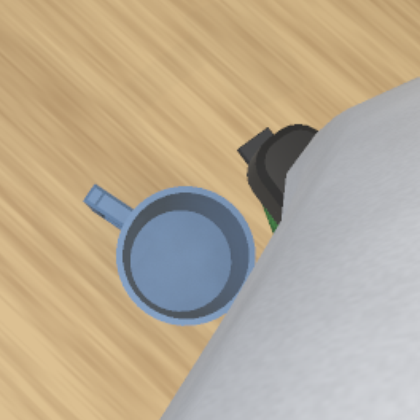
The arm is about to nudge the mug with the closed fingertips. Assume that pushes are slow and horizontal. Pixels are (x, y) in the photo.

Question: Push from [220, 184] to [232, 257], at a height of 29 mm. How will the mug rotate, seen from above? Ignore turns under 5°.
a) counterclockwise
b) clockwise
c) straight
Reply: b
